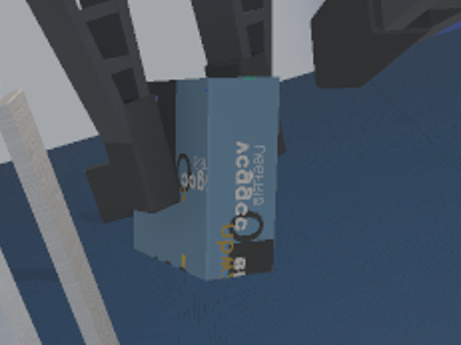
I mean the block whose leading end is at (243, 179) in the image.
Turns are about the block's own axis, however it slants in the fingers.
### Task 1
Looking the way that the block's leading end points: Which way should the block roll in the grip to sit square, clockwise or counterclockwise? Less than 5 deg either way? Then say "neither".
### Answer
Clockwise

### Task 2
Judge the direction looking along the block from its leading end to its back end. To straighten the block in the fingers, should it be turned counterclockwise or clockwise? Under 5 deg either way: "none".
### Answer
Counterclockwise

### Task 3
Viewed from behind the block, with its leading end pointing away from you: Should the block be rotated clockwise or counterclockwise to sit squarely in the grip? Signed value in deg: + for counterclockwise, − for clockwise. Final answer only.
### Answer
-16.3

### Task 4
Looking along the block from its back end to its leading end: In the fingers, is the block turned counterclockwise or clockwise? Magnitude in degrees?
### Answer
Counterclockwise, 16.3 deg
